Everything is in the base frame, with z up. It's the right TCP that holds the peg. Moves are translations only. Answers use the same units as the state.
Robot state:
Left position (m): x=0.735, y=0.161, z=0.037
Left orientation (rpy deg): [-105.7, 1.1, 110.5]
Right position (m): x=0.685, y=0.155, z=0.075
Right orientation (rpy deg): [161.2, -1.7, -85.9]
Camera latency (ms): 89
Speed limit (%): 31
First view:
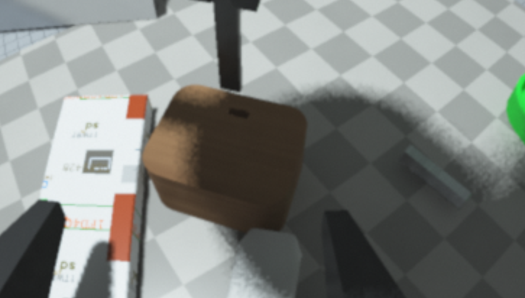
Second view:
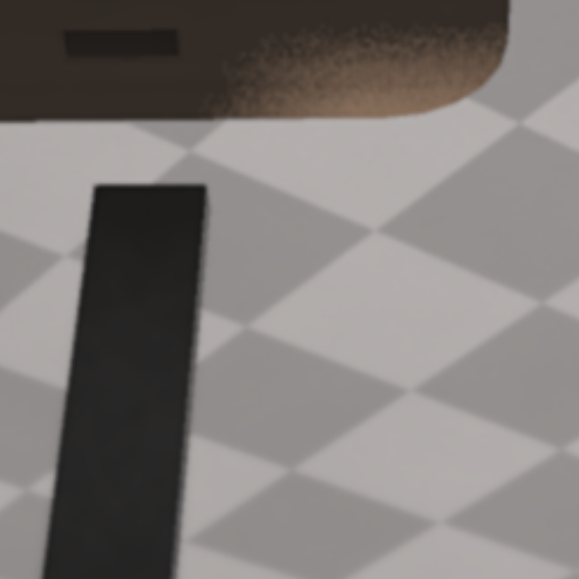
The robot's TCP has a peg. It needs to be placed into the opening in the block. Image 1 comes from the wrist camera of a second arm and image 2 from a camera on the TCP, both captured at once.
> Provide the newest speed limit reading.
31%
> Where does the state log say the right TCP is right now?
x=0.685, y=0.155, z=0.075
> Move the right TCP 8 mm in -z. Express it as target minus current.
x=0.000, y=0.000, z=-0.008
